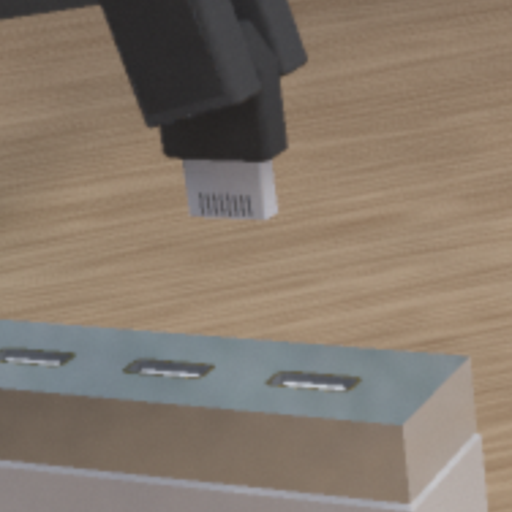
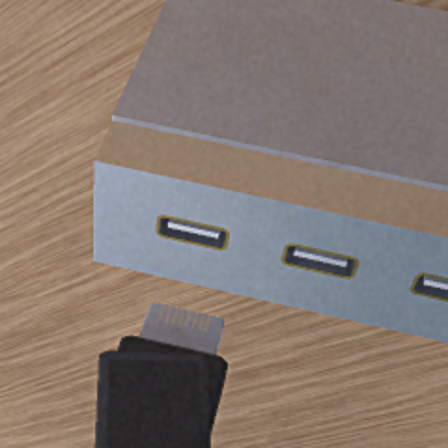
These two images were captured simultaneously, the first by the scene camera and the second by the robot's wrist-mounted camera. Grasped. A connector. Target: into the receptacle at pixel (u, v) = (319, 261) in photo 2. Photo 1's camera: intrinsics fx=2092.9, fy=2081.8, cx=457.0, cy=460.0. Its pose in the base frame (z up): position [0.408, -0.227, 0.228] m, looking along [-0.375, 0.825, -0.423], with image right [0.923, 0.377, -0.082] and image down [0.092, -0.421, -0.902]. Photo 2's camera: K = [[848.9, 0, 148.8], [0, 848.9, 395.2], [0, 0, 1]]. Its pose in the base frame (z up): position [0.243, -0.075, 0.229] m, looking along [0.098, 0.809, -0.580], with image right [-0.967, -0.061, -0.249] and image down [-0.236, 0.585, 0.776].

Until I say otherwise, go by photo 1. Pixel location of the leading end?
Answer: (233,214)

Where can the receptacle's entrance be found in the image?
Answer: (168,368)

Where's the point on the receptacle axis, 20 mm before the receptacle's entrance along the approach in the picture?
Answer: (151,255)

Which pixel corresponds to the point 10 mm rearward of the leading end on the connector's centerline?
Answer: (225,151)

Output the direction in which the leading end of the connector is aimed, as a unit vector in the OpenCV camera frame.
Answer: [0.08, 0.90, 0.42]

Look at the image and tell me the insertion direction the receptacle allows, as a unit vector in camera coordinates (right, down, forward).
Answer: [0.08, 0.90, 0.42]

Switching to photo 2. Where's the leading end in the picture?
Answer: (186,317)

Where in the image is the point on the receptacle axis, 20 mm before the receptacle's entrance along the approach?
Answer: (305,333)

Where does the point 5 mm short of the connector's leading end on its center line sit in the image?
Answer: (180,338)

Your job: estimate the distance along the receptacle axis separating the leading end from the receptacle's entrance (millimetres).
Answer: 31.2

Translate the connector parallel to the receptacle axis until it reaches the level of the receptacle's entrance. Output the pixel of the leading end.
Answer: (221,203)

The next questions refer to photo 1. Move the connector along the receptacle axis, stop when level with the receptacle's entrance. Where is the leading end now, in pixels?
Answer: (259,401)

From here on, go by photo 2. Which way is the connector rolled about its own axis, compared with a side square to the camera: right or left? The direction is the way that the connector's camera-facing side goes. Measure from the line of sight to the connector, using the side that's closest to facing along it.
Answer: left

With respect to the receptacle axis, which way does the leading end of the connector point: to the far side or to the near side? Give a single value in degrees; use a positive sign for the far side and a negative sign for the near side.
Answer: -0.1

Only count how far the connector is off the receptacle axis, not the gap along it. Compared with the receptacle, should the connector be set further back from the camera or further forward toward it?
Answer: Further back

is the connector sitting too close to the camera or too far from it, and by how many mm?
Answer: too close to the camera, 9.2 mm
